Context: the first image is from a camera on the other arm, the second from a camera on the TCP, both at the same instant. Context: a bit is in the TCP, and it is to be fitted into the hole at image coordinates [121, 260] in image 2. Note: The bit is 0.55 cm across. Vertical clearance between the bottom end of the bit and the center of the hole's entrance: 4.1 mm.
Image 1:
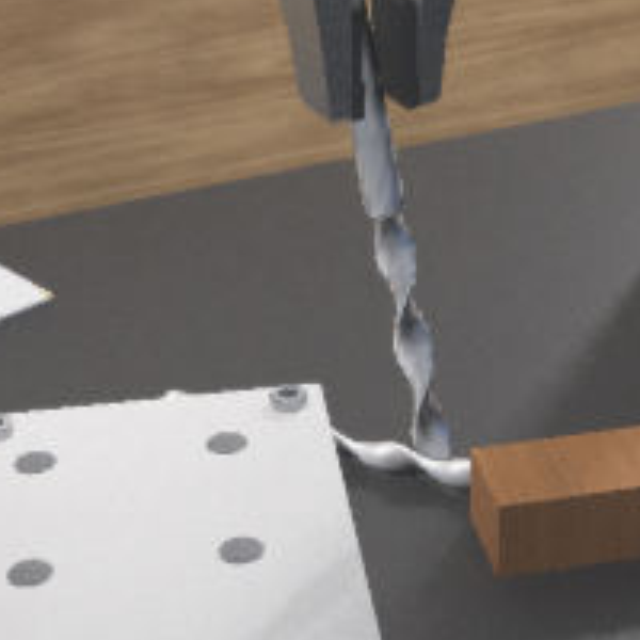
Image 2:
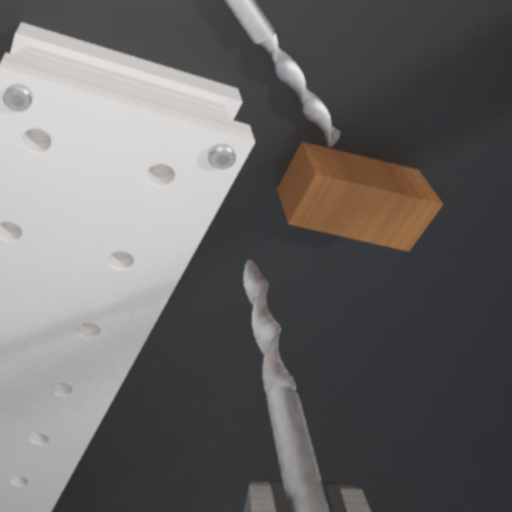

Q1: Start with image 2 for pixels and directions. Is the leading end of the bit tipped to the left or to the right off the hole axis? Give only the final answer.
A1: Right

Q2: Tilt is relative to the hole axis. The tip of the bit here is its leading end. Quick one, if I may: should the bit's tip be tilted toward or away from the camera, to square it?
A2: Toward

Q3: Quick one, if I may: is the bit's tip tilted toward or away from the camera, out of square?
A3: Away

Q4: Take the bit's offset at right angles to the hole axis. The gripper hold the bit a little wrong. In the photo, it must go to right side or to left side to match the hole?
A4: Left side
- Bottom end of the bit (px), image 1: [435, 455]
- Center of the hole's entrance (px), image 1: [241, 550]
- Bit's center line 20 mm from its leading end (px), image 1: [408, 324]
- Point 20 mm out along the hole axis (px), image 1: [229, 425]
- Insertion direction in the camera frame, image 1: [0.03, 0.83, 0.56]
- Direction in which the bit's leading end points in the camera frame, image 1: [0.20, 0.90, 0.39]
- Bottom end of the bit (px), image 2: [252, 269]
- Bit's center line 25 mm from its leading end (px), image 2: [271, 348]
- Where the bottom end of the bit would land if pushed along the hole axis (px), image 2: [249, 255]
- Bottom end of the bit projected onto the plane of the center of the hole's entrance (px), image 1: [435, 479]

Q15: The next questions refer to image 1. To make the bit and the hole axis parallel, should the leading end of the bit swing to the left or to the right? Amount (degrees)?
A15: 9 degrees left
